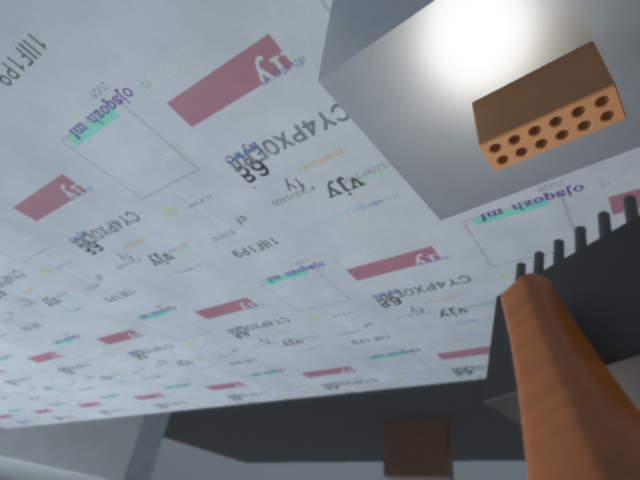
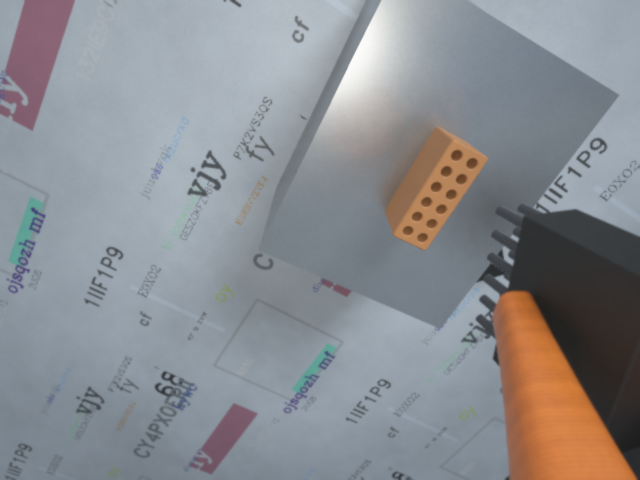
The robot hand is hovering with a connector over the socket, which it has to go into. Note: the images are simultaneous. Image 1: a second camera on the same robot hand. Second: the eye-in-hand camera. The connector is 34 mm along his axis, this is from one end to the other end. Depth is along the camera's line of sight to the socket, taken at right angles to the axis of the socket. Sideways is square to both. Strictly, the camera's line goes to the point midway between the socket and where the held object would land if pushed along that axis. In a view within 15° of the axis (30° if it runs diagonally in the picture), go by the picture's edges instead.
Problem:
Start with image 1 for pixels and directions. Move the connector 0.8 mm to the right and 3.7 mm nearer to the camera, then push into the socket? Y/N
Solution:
No. That move goes the wrong way. Swing the connector's back end 9.0° to the right and 13.8° further from the camera, pivoting on its leading end. Roll it 26.6° clockwise, as seen from its back end. Move the connector 0.8 mm to the right and 3.7 mm further from the camera. Then guide it straight in.
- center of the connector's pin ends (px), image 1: (579, 242)
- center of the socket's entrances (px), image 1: (549, 133)
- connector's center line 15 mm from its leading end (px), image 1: (581, 300)
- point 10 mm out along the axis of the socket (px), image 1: (557, 160)
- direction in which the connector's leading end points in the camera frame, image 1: [0.36, -0.68, 0.64]
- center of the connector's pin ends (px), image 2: (499, 265)
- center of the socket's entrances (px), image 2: (438, 198)
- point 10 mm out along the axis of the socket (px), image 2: (448, 211)
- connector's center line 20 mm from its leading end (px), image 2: (575, 320)
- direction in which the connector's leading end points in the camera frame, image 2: [-0.28, -0.41, 0.87]
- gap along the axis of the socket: 37.1 mm
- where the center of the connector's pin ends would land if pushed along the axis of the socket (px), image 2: (450, 203)
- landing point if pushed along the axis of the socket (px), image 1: (542, 124)

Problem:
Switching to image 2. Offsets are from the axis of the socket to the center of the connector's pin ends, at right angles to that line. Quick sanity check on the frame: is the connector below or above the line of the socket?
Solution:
Below

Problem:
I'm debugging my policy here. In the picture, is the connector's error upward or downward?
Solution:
Downward
